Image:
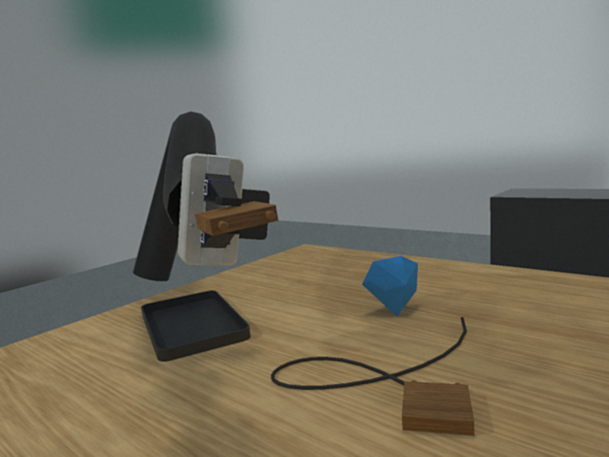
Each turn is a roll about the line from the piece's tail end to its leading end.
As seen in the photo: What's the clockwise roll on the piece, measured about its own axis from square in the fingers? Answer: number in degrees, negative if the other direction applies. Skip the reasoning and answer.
-15

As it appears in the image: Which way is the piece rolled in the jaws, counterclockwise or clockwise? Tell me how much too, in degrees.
15 deg counterclockwise

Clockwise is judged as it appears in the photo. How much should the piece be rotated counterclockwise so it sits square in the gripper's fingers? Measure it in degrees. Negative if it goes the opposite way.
-15
